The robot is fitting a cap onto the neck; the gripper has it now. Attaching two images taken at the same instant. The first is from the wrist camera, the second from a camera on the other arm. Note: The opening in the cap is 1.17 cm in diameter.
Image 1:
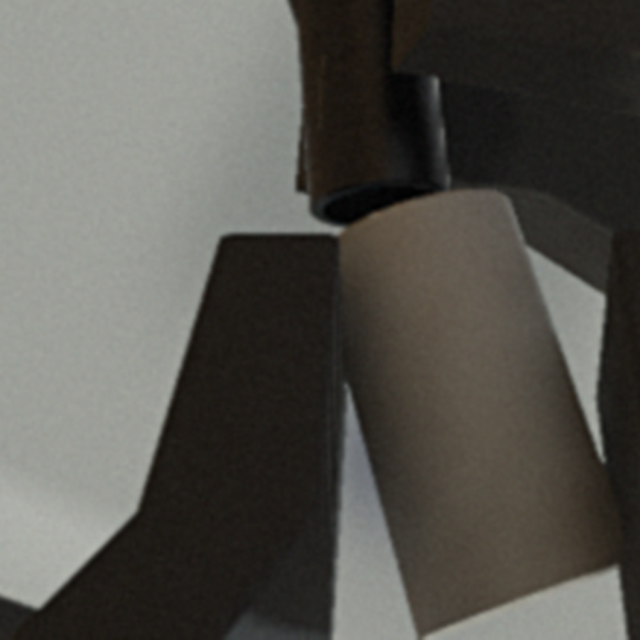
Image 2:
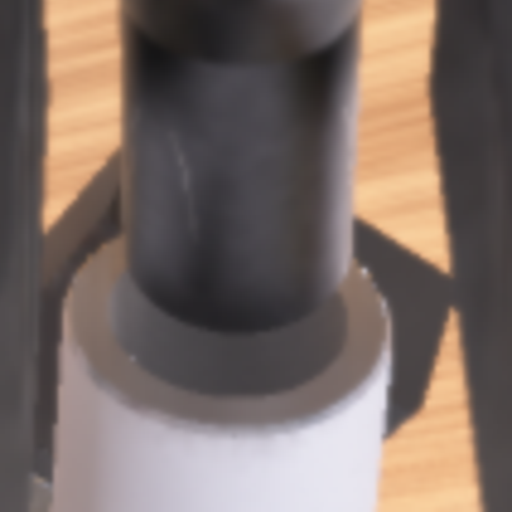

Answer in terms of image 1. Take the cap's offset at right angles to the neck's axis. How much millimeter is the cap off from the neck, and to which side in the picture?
2 mm to the right
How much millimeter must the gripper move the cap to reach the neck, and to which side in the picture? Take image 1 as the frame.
2 mm to the left
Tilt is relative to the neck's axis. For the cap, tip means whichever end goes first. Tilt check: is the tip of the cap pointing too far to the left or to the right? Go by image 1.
left
